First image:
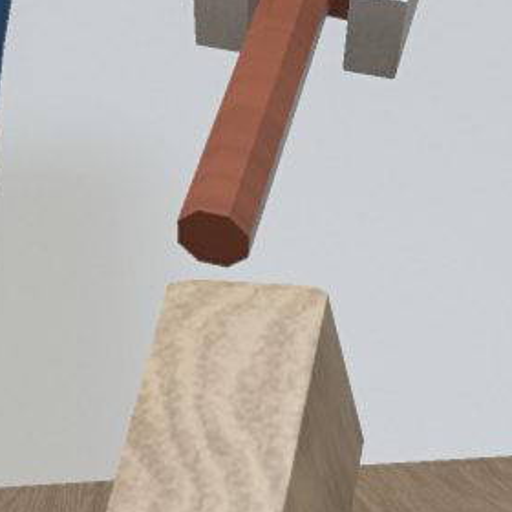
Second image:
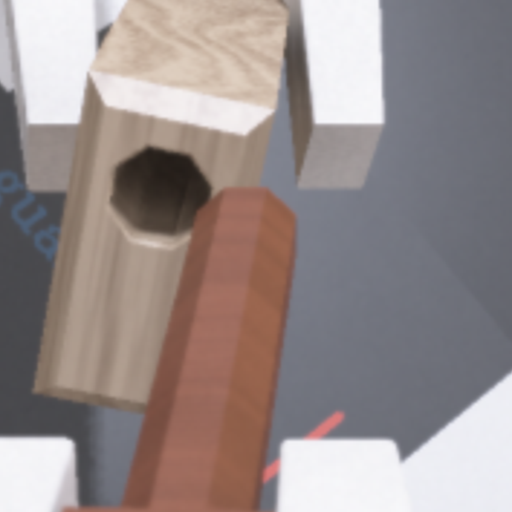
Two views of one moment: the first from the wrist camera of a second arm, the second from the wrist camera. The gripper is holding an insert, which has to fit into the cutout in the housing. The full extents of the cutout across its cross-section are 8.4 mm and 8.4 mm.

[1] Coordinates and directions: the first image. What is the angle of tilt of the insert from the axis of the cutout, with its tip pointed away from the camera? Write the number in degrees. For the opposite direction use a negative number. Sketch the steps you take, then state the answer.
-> Tip at [213, 239]
30 mm back along its center line: [275, 61]
If it were straight, that would be at [266, 33]
The difference has a component of 23.1 px away from the camera
At about 6.11 px/mm, that's 23.1 / 6.11 = 3.8 mm
Its rear end leans asin(3.8 / 30) = 7° that way, so its tip points toward the camera
Final answer: -7

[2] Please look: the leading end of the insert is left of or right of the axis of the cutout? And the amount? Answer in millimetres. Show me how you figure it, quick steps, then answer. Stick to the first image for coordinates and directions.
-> Tip at [213, 239], cutout at [268, 321]
Gap along the axis ≈ 8.9 mm
Pushed straight in, it lands at [195, 308]
Its miss has a component of 74.7 px left
Scale that way ≈ 9.54 px/mm
Offset = 74.7 / 9.54 = 7.8 mm
Final answer: Left, 7.8 mm

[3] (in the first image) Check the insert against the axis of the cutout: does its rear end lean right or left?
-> Right
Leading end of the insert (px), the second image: [247, 231]
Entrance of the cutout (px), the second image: [160, 197]
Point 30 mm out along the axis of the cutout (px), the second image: [119, 325]
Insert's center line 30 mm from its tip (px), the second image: [207, 428]
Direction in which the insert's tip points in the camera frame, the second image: [0.04, -0.51, 0.86]
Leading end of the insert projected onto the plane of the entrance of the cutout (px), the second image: [252, 198]

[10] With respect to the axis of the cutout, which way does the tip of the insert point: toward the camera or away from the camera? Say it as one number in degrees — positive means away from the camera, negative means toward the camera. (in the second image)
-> -8
